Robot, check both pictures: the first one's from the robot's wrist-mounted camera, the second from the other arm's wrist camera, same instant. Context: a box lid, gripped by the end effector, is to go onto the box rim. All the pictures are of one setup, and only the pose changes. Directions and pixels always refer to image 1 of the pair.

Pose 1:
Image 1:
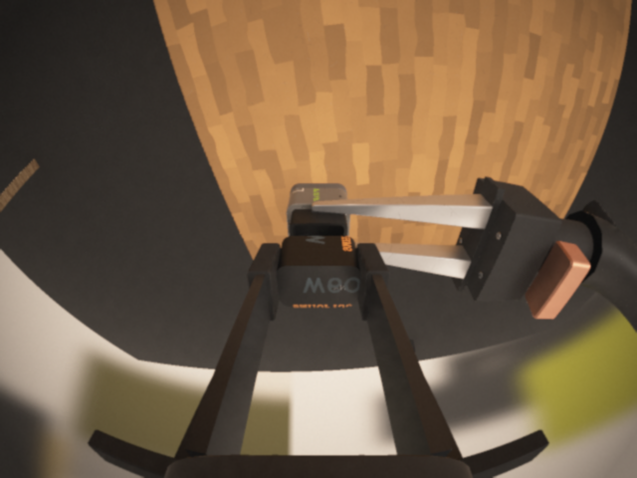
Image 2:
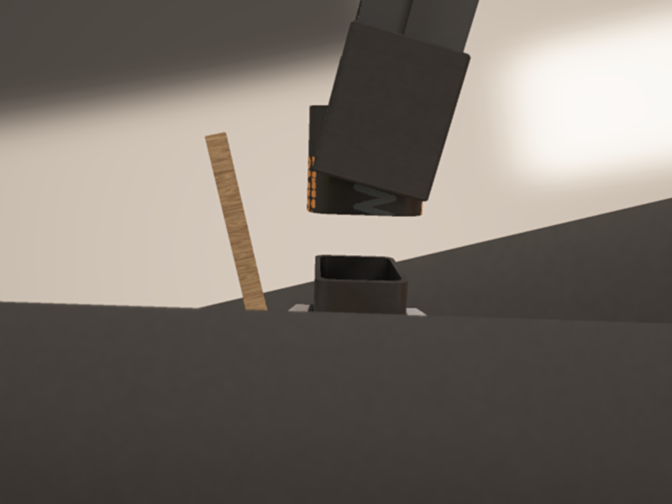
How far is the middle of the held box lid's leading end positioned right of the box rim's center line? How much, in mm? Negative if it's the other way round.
0
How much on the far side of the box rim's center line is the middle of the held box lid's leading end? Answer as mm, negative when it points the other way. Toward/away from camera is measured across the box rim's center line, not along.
0
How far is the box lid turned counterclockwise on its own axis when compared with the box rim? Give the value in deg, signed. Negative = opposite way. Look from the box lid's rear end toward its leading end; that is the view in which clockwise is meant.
0
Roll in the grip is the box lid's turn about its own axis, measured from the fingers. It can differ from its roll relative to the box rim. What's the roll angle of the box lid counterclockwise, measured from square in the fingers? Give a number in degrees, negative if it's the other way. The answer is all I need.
0
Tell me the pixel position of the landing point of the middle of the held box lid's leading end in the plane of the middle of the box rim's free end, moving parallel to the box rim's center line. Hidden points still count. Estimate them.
(318, 239)

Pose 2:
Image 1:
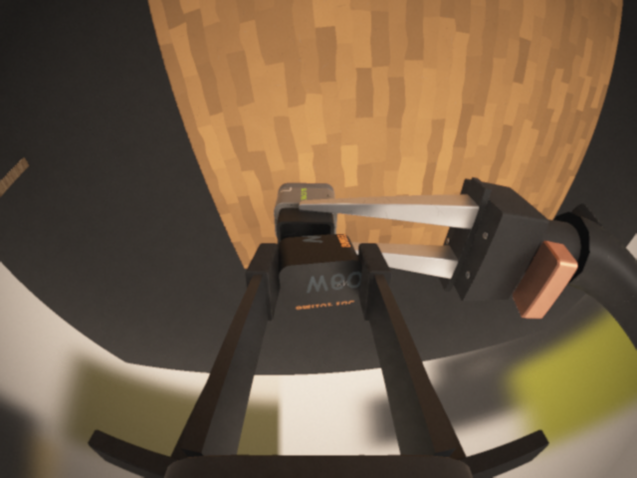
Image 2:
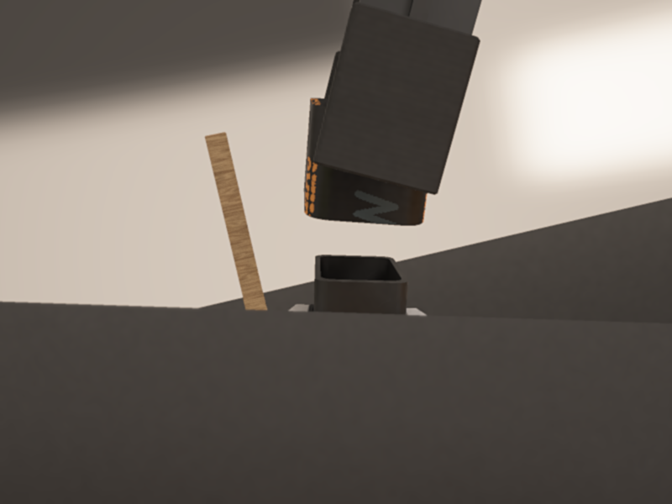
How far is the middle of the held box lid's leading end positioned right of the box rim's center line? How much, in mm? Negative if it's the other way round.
6
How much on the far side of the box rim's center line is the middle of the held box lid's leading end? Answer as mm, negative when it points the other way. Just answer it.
1
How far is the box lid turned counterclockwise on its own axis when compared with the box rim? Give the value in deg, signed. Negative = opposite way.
2
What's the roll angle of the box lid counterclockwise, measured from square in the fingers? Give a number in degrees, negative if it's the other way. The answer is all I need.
0
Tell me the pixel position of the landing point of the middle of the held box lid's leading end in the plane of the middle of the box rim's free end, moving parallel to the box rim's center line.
(314, 239)

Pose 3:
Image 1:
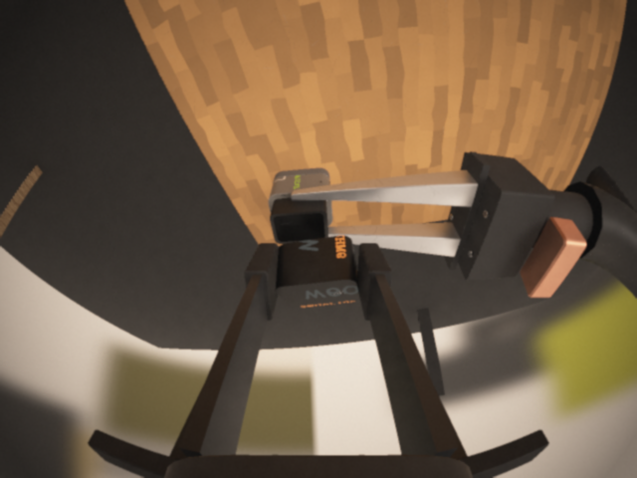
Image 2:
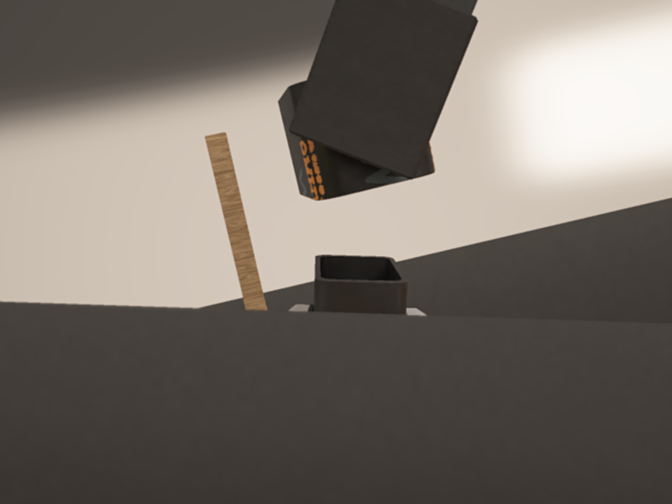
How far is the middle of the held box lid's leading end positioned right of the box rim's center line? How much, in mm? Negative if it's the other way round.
11
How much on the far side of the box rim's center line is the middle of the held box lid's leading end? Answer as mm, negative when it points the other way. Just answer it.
-1
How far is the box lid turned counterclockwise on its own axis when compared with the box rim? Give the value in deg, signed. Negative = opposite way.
8
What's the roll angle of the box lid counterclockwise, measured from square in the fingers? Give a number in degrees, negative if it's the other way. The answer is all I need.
13
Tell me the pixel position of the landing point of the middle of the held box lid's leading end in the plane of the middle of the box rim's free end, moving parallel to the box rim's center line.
(317, 227)

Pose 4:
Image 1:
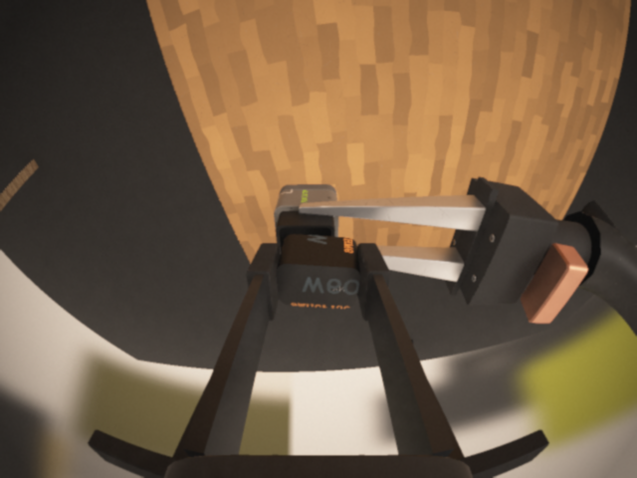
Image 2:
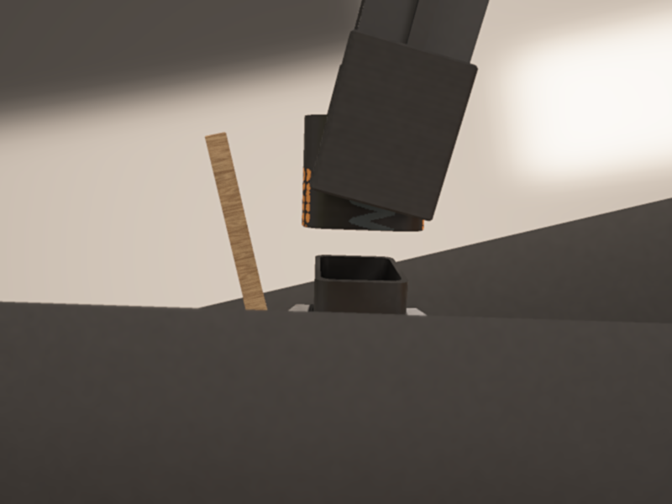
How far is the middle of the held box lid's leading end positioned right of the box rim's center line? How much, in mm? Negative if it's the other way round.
9
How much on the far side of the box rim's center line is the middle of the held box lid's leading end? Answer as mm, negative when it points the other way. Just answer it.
0
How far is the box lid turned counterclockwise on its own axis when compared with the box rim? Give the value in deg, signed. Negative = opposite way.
-2
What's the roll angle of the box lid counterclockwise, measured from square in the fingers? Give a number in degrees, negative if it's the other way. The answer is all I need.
-2
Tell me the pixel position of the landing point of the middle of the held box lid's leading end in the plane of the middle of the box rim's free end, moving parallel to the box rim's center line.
(319, 242)

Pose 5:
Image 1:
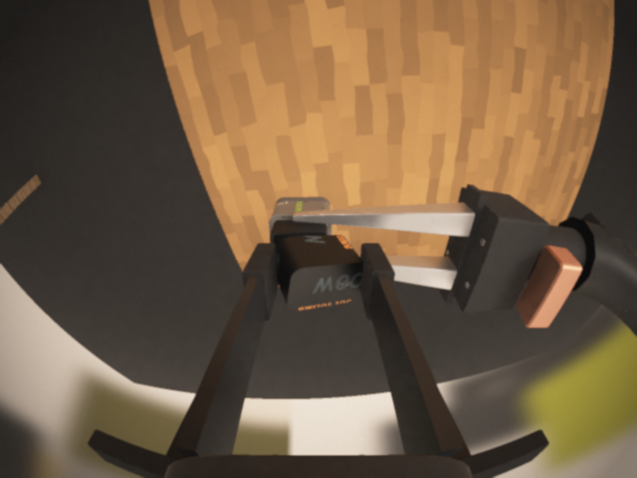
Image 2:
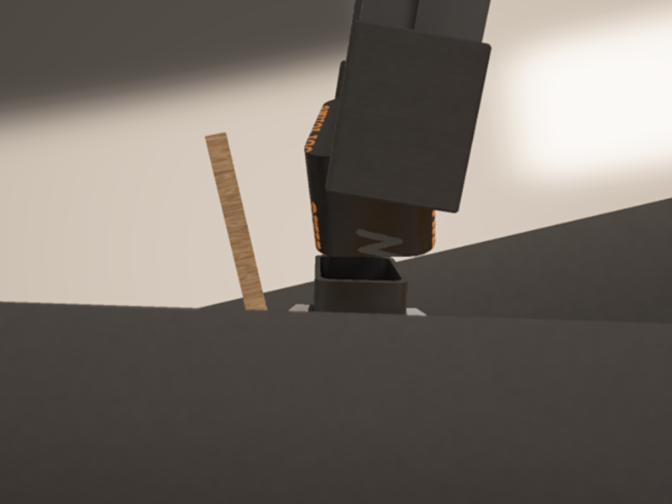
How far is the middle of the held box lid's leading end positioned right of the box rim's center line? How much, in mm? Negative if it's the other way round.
7
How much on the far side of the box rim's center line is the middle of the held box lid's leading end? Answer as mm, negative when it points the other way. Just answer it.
-5
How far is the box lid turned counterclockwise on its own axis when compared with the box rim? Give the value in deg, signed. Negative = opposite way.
-10
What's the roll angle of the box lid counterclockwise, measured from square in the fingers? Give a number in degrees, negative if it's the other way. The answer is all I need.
-11
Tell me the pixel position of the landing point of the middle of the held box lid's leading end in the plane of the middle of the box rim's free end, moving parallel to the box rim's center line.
(311, 243)
